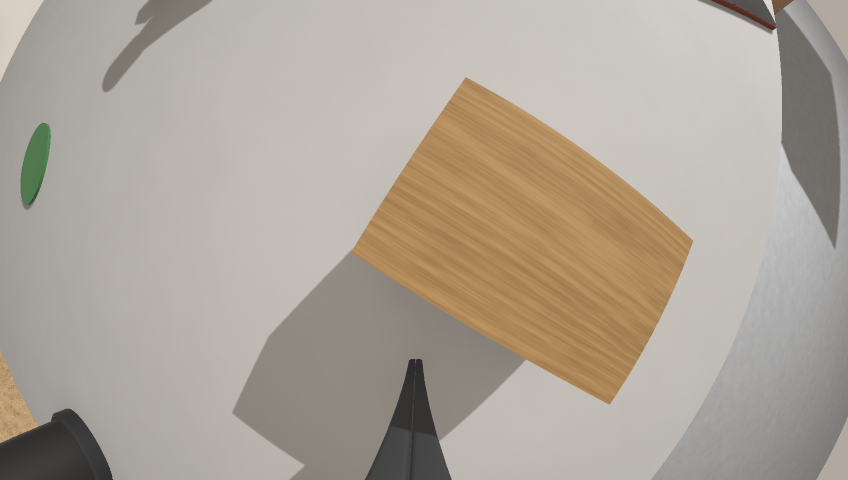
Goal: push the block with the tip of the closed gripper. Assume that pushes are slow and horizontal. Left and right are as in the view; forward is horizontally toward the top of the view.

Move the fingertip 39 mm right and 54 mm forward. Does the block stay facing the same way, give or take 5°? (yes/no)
yes

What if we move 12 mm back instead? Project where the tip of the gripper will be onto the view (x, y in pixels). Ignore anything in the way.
(416, 387)
